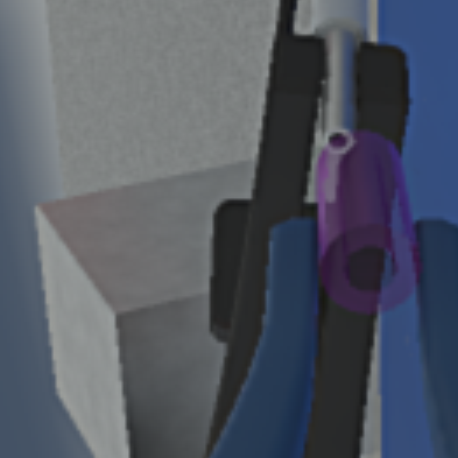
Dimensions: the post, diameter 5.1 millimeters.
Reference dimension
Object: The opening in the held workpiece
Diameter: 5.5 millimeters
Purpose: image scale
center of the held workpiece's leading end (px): (359, 170)
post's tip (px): (338, 141)
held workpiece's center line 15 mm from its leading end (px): (365, 222)
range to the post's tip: 18.9 cm
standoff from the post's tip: 6.8 mm
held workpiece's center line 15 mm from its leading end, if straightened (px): (359, 247)
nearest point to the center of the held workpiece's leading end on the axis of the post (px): (337, 173)
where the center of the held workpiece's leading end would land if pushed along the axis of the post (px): (359, 138)
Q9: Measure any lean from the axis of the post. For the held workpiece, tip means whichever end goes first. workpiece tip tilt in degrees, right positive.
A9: -2
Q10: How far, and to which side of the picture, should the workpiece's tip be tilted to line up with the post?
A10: 2° to the right
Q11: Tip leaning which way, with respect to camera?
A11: Away from the camera.
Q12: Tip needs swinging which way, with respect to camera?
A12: Toward the camera.
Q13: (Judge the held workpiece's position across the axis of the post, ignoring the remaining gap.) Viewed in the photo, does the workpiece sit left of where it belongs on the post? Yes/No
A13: No
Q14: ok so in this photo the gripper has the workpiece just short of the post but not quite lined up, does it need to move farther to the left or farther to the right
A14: farther to the left
